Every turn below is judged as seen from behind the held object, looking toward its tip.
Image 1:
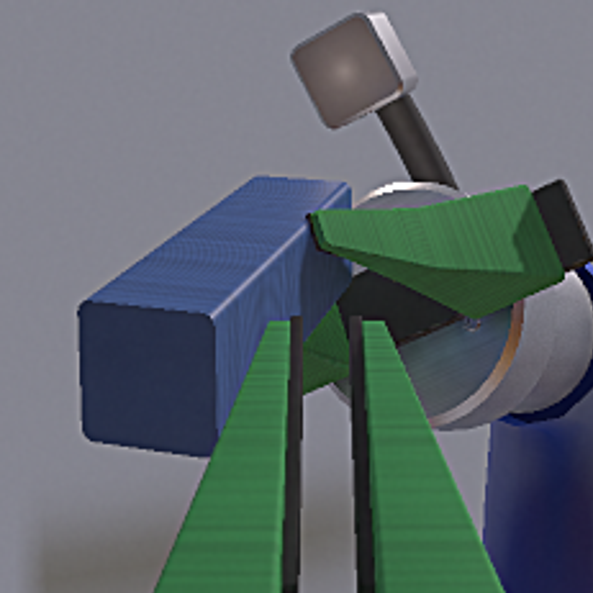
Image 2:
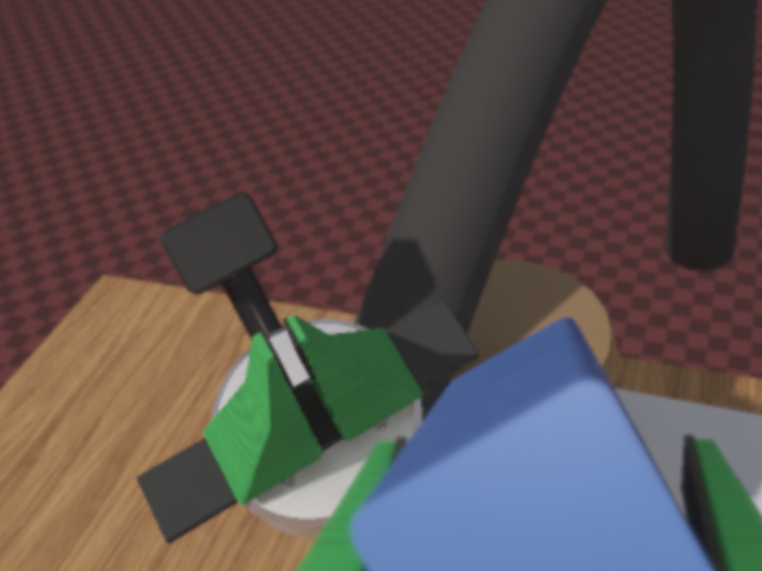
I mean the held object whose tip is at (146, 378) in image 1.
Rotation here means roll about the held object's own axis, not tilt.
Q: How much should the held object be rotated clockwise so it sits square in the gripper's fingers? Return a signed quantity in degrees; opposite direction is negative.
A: 29
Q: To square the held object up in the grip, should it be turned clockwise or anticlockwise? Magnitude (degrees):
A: Clockwise, 29 degrees
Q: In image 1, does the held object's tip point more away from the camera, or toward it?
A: Toward
